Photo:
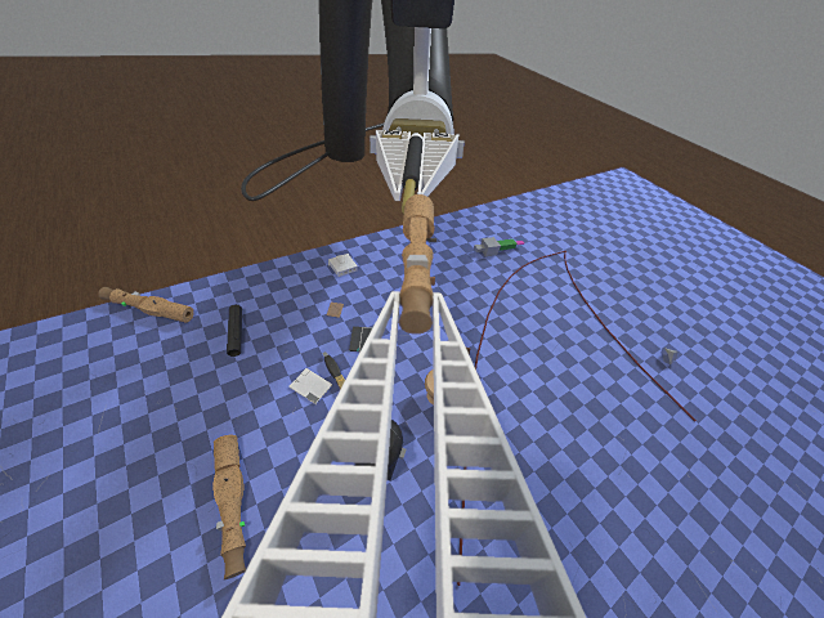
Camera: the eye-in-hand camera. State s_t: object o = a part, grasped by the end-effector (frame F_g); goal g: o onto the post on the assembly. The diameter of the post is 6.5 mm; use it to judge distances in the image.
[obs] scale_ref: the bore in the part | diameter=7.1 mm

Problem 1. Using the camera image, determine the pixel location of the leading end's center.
(419, 207)

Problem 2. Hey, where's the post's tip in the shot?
(406, 209)

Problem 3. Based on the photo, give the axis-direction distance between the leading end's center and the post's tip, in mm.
1.8

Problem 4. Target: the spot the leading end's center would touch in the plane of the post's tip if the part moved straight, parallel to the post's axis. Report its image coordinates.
(419, 206)

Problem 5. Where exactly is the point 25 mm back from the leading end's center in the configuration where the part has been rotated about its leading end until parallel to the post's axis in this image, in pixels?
(417, 230)

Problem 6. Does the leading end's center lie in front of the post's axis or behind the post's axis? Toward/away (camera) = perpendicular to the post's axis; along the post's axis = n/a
in front

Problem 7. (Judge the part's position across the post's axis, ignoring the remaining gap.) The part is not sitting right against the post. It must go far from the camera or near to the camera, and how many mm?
Far from the camera, by 3.1 mm.
